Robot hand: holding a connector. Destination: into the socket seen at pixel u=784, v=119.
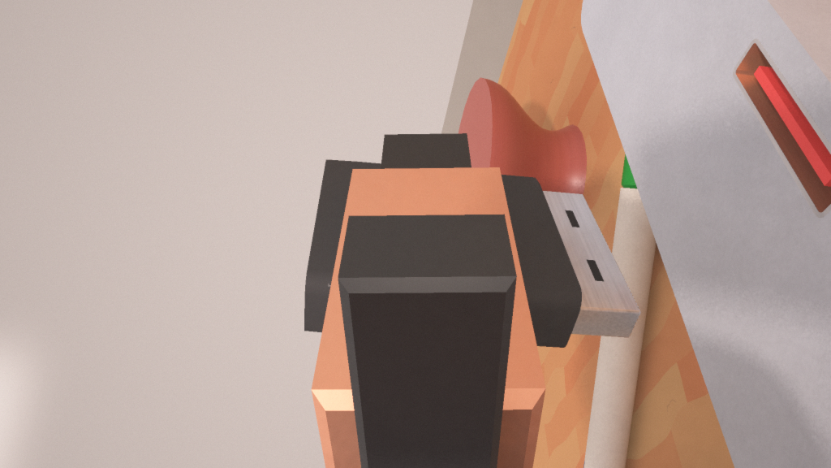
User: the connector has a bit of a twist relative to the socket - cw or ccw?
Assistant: ccw
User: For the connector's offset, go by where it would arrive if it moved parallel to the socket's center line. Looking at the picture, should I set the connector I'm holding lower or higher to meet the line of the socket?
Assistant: higher
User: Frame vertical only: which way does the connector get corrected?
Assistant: Toward the top
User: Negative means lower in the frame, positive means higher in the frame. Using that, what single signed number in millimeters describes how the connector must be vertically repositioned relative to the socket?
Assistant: +26.2 mm
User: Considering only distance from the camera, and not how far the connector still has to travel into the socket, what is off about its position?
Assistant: It is too far from the camera
